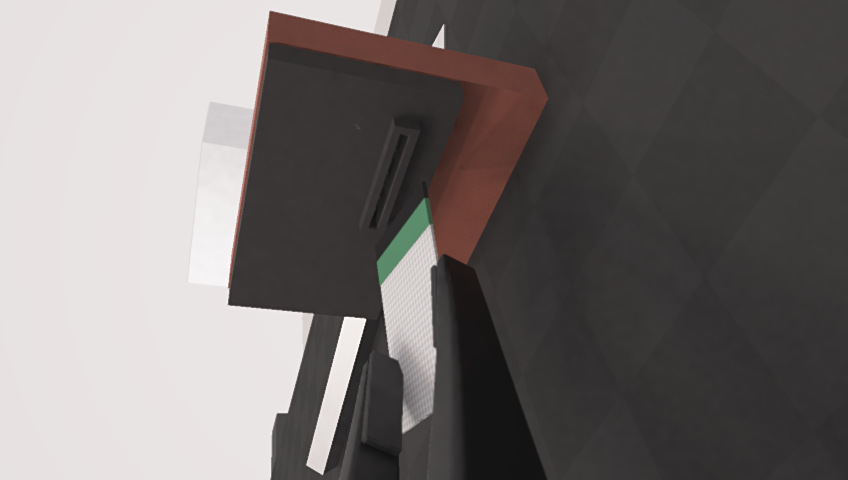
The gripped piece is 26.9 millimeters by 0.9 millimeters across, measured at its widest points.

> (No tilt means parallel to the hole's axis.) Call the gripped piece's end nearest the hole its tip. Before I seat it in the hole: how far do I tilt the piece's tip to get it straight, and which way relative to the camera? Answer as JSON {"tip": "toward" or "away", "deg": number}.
{"tip": "away", "deg": 16}
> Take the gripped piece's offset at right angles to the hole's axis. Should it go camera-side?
No.
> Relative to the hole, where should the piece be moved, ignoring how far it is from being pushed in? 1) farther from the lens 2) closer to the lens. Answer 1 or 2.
1
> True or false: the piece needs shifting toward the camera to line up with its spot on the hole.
False
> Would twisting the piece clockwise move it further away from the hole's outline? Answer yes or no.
Yes
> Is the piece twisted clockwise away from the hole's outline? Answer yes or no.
Yes
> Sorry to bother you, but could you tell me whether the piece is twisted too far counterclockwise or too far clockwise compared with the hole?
Clockwise
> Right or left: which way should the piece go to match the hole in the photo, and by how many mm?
Left, 1 mm
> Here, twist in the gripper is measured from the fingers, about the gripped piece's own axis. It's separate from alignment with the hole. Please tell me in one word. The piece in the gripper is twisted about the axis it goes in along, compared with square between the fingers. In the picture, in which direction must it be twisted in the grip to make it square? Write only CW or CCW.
CW
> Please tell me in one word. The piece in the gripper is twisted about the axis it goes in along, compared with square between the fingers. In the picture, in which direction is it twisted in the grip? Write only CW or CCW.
CCW
